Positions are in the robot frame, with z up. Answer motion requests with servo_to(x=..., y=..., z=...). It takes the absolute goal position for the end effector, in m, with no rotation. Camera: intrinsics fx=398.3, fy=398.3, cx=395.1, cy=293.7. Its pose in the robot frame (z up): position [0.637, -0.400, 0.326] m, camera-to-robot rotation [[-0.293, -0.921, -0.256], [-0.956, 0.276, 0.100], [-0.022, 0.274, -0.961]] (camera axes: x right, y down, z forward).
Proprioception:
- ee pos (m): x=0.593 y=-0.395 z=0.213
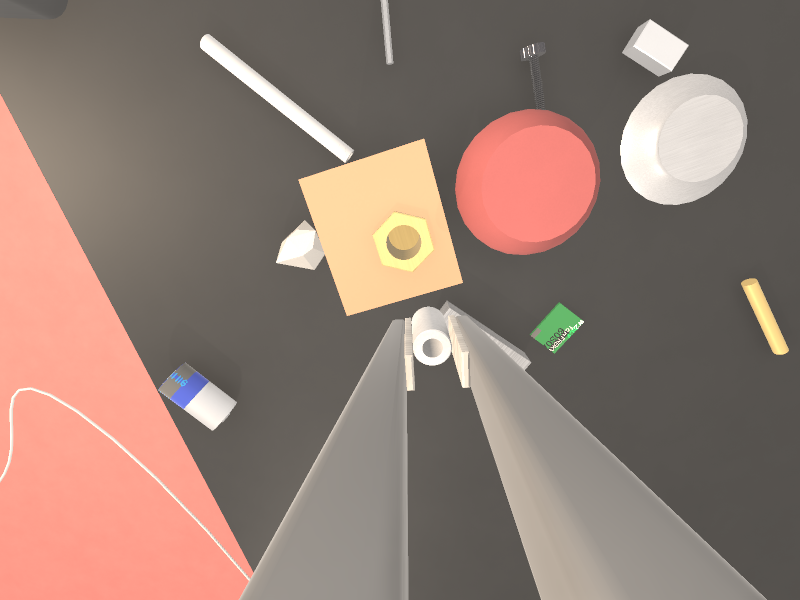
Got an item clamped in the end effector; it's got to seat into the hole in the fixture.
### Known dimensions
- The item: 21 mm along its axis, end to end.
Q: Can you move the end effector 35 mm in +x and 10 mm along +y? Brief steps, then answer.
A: Now at x=0.593 y=-0.395 z=0.213
Move by x=0.035 y=0.010 z=0.000
x: 0.593 + 0.035 = 0.628
y: -0.395 + 0.010 = -0.385
z: 0.213 + 0.000 = 0.213
Answer: servo_to(x=0.628, y=-0.385, z=0.213)
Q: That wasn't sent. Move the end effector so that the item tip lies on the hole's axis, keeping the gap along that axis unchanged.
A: servo_to(x=0.619, y=-0.394, z=0.213)
